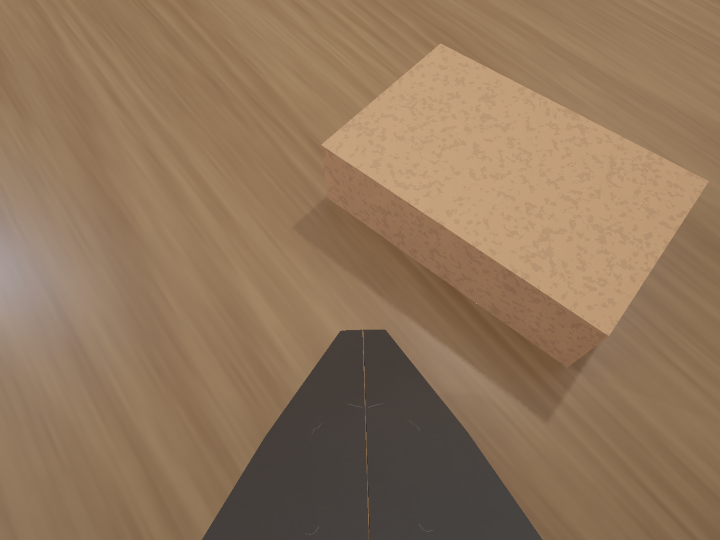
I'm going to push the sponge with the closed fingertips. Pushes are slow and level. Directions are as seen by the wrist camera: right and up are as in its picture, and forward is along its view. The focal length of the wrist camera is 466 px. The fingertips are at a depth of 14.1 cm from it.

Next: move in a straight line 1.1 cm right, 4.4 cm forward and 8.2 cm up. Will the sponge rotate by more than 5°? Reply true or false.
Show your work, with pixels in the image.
The push goes from (363, 335) to (390, 112).
In the image, it goes mostly up.
The center of mass is at (497, 190). Projected to the push's height, it's at (500, 183).
The push's line passes left of the center of mass.
Pushing up, left of the center of mass, turns it clockwise.
Answer: true

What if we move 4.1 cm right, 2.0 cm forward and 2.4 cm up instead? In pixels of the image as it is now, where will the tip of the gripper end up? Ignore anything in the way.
(482, 257)

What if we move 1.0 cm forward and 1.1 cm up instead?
(362, 296)
